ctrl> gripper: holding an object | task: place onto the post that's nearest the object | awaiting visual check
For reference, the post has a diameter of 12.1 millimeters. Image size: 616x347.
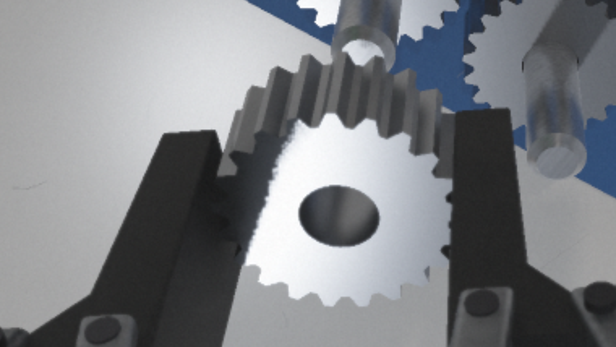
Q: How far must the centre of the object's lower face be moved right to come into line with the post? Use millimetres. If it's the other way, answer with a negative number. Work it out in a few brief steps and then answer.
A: Leading end at (349, 150), post at (362, 58)
Gap along the axis ≈ 28.1 mm
Pushed straight on, it lands at (363, 59)
Its miss has a component of 1.3 px right
Scale that way ≈ 5.47 px/mm
Offset = 1.3 / 5.47 = 0.2 mm
=> -0.2
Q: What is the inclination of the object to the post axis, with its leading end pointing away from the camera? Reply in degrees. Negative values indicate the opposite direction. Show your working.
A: Leading end at (349, 150)
10 mm back along its center line: (343, 187)
If it were straight, that would be at (343, 187)
The difference has a component of 0.2 px away from the camera
At about 4.86 px/mm, that's 0.2 / 4.86 = 0.0 mm
Its back end leans asin(0.0 / 10) = 0° that way
=> 0
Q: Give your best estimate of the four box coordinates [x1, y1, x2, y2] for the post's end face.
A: [340, 39, 384, 77]
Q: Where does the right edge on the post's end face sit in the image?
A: (384, 62)
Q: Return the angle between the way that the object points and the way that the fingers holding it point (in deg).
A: 0
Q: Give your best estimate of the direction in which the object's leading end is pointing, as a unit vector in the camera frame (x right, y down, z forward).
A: [-0.03, -0.62, 0.78]
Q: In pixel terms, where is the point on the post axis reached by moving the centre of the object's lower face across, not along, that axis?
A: (348, 148)
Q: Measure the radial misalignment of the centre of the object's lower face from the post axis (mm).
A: 0.3
